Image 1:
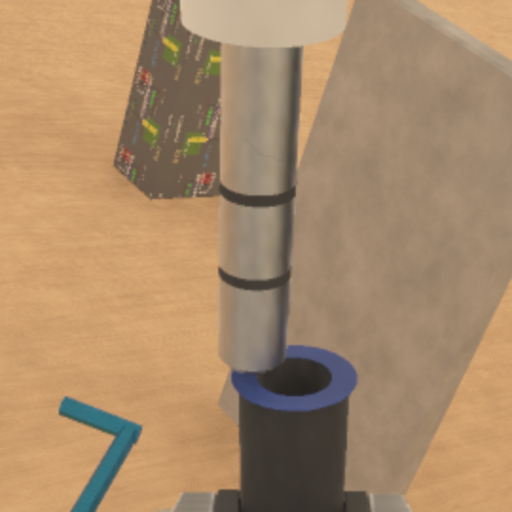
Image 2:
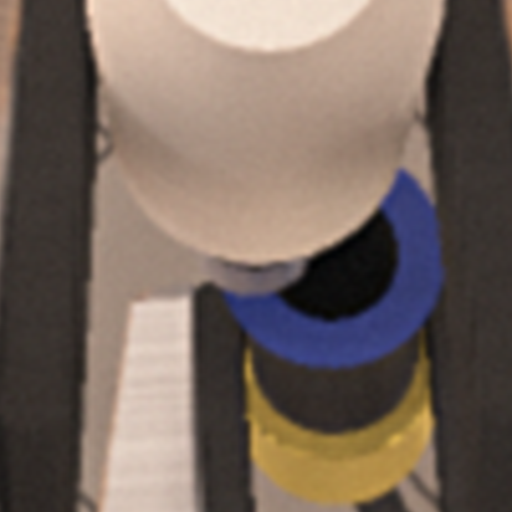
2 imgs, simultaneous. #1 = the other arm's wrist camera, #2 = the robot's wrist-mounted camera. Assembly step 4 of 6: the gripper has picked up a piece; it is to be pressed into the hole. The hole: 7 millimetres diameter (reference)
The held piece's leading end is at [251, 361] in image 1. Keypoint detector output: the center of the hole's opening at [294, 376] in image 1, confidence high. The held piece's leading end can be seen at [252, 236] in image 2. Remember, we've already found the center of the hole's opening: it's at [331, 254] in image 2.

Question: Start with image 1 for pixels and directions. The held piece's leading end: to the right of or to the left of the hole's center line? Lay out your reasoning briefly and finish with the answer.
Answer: Tip at [251, 361], hole at [294, 376]
Gap along the axis ≈ 1.0 mm
Pushed straight in, it lands at [251, 370]
Its miss has a component of 42.4 px to the left
Scale that way ≈ 10.77 px/mm
Offset = 42.4 / 10.77 = 3.9 mm
Answer: Left
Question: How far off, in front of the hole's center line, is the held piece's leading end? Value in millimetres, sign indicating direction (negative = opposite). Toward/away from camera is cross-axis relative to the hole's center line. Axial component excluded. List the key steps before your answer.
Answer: Tip at [251, 361], hole at [294, 376]
Gap along the axis ≈ 1.0 mm
Pushed straight in, it lands at [251, 370]
Its miss has a component of 5.8 px away from the viewer
Scale that way ≈ 5.54 px/mm
Offset = 5.8 / 5.54 = 1.0 mm
Answer: -1.0
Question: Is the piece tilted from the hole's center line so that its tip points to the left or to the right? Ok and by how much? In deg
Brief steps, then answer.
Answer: Tip at [251, 361]
20 mm back along its center line: [259, 149]
If it were straight, that would be at [250, 147]
The difference has a component of 9.0 px to the right
At about 12.24 px/mm, that's 9.0 / 12.24 = 0.7 mm
Its tail end leans asin(0.7 / 20) = 2° that way, so its tip points to the left
Answer: 2° left
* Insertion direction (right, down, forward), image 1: [0.00, 0.77, 0.64]
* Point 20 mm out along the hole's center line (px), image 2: [328, 171]
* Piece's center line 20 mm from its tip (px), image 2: [256, 161]
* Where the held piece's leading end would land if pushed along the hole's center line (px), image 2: [253, 240]
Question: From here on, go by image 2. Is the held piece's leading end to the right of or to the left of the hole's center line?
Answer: Left
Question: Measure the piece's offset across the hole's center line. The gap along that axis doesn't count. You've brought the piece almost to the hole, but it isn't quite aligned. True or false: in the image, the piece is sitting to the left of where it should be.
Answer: True
